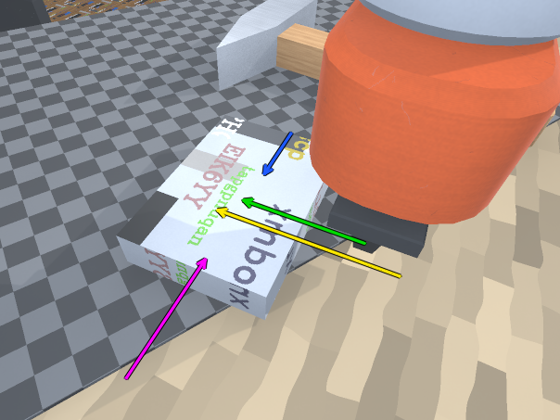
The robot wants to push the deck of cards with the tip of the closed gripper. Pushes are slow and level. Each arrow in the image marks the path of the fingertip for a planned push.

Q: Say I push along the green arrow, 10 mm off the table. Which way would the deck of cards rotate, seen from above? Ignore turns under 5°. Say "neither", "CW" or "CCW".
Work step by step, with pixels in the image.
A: The push goes from (364, 243) to (243, 200).
In the image, it goes mostly left.
The center of mass is at (241, 200).
The push's line passes through the center of mass.
Pushing left, through the center of mass, slides it with almost no turn.
Answer: neither
